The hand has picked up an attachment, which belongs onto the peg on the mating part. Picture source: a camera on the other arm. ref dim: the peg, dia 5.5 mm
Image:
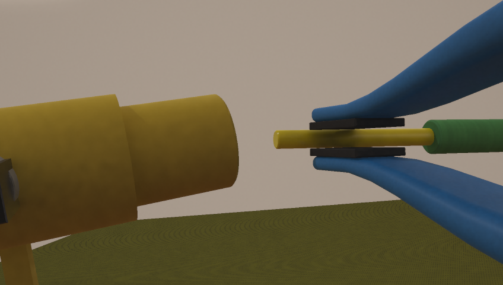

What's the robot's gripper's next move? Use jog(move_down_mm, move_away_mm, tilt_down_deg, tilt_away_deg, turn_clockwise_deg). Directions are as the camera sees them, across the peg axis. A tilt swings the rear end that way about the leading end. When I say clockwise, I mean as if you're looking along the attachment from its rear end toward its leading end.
jog(0.0, 77.3, -8, 6, 0)
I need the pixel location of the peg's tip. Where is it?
(275, 139)
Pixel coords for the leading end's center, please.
(223, 140)
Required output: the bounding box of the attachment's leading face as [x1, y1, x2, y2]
[209, 93, 240, 186]
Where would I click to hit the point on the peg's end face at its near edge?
(278, 139)
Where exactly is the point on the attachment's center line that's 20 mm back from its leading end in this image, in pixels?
(27, 174)
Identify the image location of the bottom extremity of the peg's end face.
(275, 148)
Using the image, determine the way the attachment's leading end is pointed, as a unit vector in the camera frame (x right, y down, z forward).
[0.93, -0.16, 0.34]
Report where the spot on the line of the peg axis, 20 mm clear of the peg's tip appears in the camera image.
(207, 140)
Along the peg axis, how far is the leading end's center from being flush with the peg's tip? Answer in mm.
30 mm
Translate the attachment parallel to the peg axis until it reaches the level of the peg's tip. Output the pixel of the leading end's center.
(453, 136)
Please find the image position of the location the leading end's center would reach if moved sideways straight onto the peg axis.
(172, 141)
